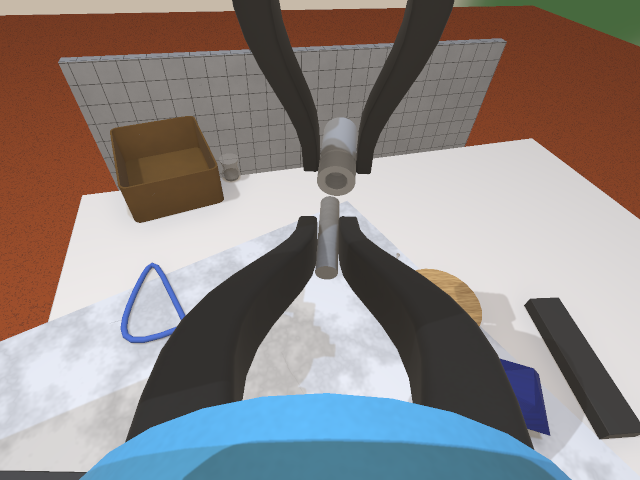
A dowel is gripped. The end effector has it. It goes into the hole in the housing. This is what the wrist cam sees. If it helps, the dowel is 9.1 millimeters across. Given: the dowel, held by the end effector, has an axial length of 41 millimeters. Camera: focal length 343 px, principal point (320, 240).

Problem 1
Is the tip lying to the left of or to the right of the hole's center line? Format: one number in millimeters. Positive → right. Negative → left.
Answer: -1.9
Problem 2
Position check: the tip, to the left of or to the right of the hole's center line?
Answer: Left
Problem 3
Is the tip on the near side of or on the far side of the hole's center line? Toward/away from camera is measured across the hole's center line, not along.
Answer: Near side
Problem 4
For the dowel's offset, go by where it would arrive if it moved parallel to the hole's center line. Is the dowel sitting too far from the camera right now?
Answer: No
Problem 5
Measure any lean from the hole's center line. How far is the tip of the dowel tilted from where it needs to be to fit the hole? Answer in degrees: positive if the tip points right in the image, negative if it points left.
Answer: -2°
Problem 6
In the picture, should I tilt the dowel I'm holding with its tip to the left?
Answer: No
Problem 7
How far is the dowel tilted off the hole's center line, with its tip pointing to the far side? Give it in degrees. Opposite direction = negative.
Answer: 2
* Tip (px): (330, 203)
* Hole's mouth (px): (336, 181)
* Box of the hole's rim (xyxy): [325, 173, 347, 189]
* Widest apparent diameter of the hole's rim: 22 px
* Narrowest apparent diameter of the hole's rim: 17 px
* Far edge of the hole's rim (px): (335, 189)
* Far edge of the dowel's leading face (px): (329, 210)
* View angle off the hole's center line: 41 degrees
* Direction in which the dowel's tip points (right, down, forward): [0.06, -0.75, 0.66]
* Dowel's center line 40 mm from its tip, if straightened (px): (323, 273)
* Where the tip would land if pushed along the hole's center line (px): (333, 175)
